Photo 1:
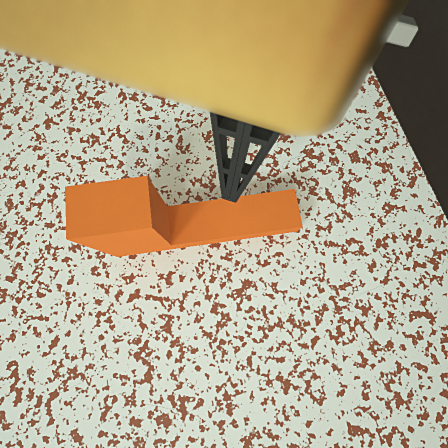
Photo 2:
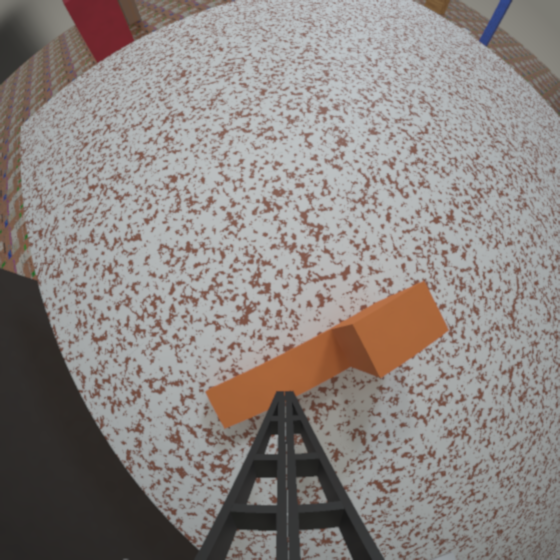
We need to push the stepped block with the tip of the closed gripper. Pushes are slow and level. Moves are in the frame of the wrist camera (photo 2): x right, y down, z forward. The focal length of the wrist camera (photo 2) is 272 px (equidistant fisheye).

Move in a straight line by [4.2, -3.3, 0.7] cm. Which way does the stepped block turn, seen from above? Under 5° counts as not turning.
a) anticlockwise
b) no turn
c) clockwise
b
